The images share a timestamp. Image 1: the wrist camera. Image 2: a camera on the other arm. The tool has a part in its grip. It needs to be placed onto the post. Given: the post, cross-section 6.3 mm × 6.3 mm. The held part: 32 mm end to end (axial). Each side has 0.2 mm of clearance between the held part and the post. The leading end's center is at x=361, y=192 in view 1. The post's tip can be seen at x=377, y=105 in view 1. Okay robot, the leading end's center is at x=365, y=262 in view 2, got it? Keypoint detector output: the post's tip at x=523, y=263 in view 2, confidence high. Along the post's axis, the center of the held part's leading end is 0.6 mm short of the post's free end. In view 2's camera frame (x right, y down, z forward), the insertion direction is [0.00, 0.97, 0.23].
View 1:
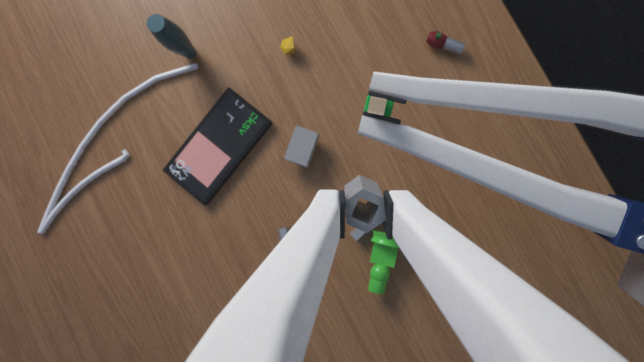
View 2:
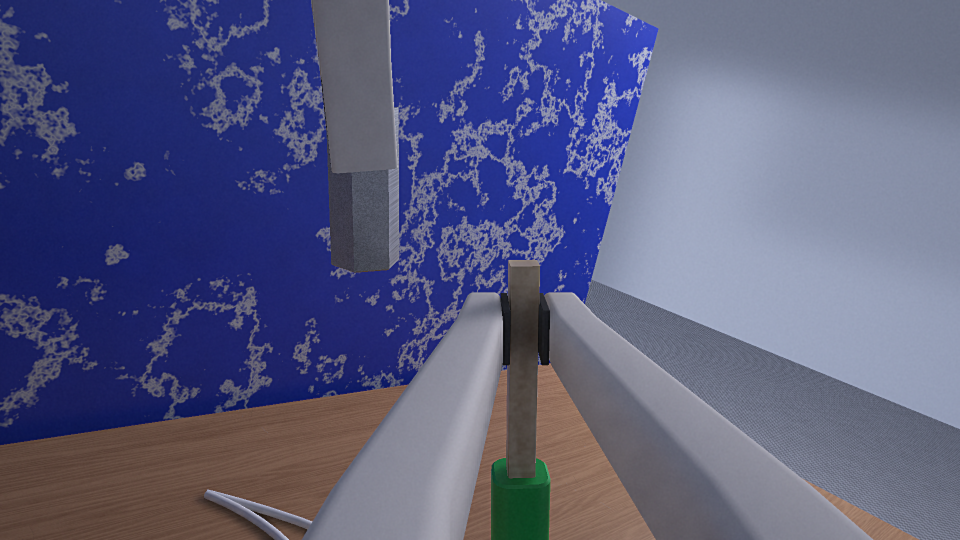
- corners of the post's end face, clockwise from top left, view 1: x=370, y=95, x=387, y=99, x=383, y=115, x=367, y=112
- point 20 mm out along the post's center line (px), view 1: x=375, y=105
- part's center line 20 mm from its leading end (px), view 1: x=363, y=203
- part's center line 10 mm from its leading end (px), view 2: x=364, y=217
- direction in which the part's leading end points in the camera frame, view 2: [-0.04, 0.95, 0.31]
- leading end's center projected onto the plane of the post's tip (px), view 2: x=365, y=265
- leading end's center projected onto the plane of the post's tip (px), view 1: x=361, y=192
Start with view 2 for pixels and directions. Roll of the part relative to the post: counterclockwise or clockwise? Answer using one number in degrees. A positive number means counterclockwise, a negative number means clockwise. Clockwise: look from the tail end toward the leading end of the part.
-12
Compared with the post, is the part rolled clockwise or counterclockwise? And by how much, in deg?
12 deg clockwise
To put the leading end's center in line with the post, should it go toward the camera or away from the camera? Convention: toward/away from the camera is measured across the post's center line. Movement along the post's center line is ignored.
away
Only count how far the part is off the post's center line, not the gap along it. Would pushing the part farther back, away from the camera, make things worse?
No
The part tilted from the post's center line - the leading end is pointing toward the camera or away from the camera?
away
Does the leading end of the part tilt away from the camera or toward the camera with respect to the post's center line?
away
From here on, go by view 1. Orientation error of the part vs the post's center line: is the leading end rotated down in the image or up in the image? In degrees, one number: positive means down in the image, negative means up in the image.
1
